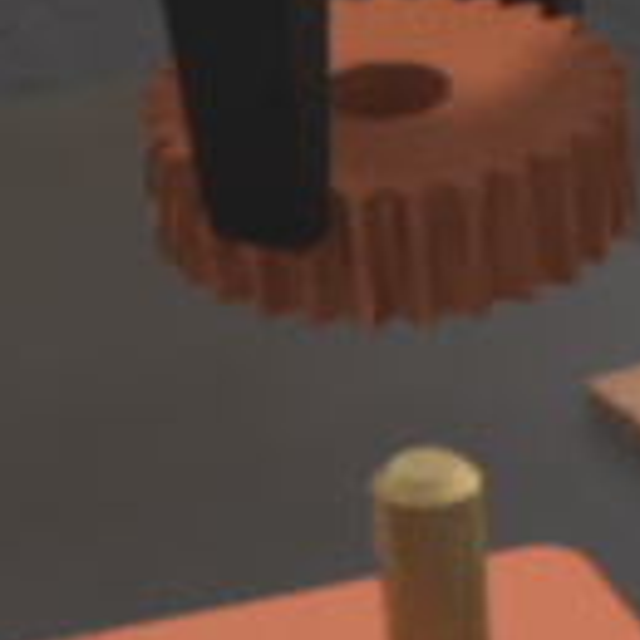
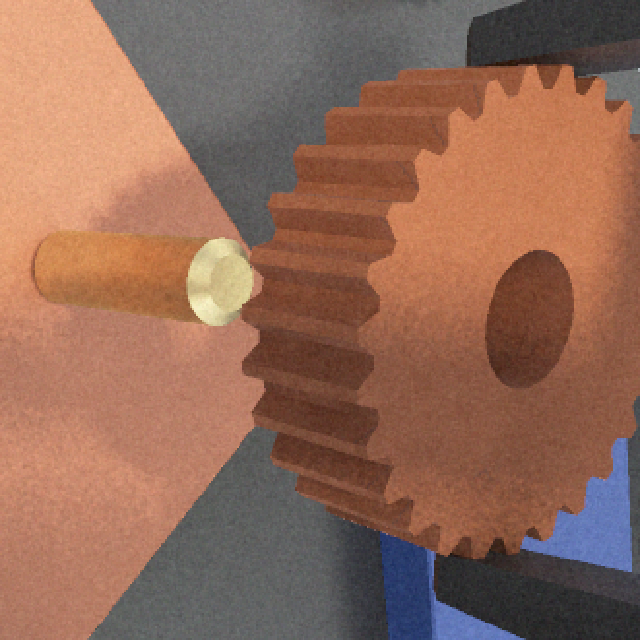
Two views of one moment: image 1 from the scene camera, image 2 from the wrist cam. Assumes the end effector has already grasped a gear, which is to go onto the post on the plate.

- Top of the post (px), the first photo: (425, 464)
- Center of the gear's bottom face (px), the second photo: (409, 300)
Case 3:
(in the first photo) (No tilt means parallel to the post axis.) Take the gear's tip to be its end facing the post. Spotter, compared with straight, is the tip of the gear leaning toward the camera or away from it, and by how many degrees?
Away from the camera, 3°
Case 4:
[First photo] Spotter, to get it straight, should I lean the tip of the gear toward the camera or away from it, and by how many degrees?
Toward the camera, 3°
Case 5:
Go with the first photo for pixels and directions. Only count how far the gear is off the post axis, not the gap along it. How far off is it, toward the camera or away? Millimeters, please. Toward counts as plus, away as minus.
-0.7 mm
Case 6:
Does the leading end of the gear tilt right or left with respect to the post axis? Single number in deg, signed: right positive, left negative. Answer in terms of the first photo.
1
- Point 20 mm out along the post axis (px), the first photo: (412, 291)
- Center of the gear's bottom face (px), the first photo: (397, 216)
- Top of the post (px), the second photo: (231, 283)
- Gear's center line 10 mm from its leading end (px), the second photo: (492, 313)
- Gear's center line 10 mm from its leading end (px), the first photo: (388, 127)
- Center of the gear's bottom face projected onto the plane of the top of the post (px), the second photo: (224, 282)
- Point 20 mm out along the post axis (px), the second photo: (356, 295)
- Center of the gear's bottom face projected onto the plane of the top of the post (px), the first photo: (415, 462)
